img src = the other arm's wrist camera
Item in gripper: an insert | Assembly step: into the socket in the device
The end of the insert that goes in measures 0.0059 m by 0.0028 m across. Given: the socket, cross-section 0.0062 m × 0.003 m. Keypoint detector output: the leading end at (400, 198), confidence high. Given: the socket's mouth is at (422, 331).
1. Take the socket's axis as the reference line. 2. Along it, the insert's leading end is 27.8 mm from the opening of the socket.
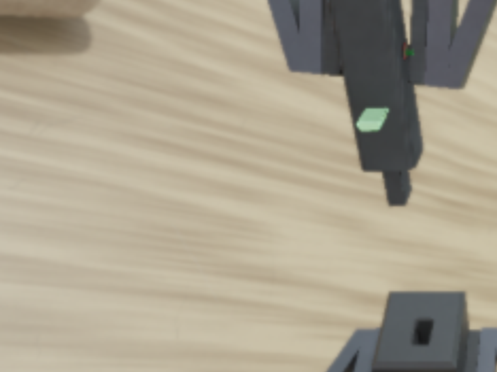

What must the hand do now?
Tilt the insert's tail end 11° toward the camera, pivoting on its leading end. Then guide it straight in.
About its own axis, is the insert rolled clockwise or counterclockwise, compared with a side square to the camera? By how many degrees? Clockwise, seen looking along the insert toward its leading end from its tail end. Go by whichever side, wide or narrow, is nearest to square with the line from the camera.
Clockwise, 14°
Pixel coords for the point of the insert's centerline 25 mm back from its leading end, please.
(369, 23)
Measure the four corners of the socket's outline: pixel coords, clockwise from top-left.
(415, 319), (432, 319), (428, 344), (411, 344)
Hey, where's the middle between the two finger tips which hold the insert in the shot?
(377, 80)
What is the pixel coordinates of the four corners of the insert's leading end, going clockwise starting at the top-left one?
(394, 190), (412, 189), (406, 206), (387, 207)
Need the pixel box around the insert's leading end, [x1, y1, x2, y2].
[387, 189, 412, 207]
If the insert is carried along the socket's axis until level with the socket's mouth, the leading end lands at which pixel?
(422, 331)
